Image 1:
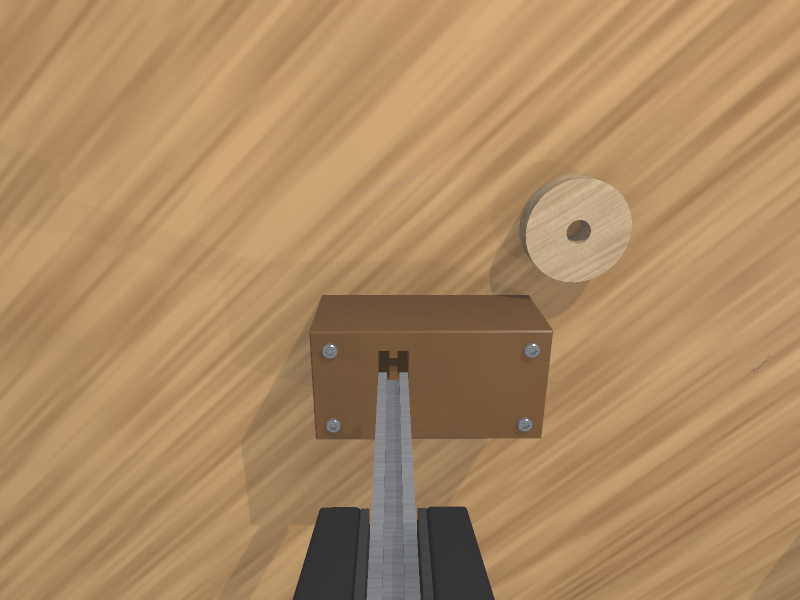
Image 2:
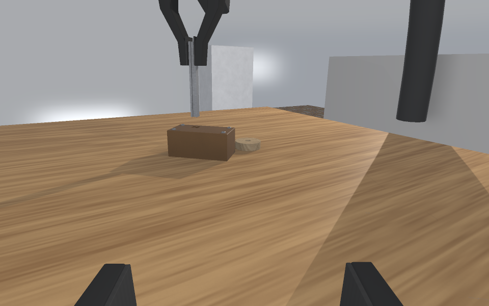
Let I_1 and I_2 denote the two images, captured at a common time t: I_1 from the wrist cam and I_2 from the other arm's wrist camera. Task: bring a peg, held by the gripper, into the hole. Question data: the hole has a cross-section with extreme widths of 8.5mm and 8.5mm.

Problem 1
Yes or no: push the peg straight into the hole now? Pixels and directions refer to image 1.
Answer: Yes. It's lined up and straight, so push it straight in.
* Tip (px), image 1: (393, 384)
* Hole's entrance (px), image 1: (393, 364)
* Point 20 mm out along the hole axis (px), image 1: (393, 402)
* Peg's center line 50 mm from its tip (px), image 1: (393, 531)
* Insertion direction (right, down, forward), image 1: [-0.01, -0.35, 0.94]
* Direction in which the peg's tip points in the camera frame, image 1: [-0.01, -0.35, 0.94]
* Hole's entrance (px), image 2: (195, 127)
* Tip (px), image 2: (195, 116)
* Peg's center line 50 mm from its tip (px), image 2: (193, 69)
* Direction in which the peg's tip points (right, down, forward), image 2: [-0.02, 0.96, 0.28]
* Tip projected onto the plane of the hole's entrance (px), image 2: (195, 126)
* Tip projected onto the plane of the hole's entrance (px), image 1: (393, 363)
